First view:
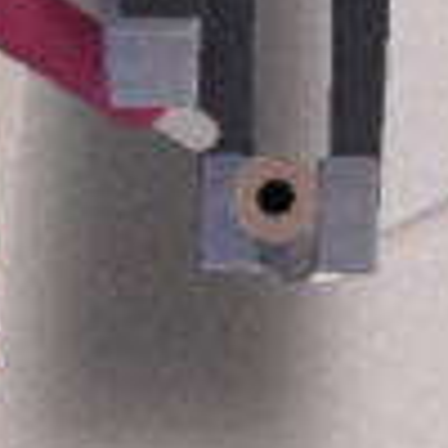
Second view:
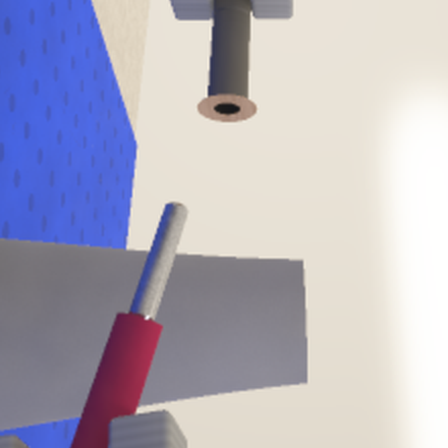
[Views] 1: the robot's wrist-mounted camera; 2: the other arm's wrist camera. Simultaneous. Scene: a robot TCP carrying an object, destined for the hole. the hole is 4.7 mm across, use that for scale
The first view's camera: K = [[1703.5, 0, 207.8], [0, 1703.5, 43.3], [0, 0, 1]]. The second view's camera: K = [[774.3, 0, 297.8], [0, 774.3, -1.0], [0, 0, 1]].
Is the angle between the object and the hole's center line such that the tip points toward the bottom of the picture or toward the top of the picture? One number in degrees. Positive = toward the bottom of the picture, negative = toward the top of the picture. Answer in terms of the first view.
-1.1
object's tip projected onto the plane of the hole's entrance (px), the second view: (187, 101)
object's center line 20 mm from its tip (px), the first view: (132, 88)
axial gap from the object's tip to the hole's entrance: 18.7 mm
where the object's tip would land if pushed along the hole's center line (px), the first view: (219, 174)
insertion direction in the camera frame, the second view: [-0.01, -0.82, 0.58]
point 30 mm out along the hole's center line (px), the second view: (218, 281)
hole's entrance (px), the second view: (227, 108)
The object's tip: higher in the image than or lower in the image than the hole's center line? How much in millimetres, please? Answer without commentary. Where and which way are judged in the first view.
higher, 3.0 mm
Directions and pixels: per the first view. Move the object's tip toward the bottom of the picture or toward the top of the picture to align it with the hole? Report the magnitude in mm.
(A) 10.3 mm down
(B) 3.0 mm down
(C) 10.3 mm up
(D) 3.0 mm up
B
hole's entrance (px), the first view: (275, 197)
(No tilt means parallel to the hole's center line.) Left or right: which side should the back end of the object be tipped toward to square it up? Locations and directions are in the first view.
Right
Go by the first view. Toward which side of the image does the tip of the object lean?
Right
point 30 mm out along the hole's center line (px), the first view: (255, 132)
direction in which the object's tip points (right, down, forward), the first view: [0.35, 0.27, 0.90]
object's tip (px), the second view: (178, 205)
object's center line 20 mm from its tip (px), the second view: (135, 334)
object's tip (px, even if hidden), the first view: (202, 134)
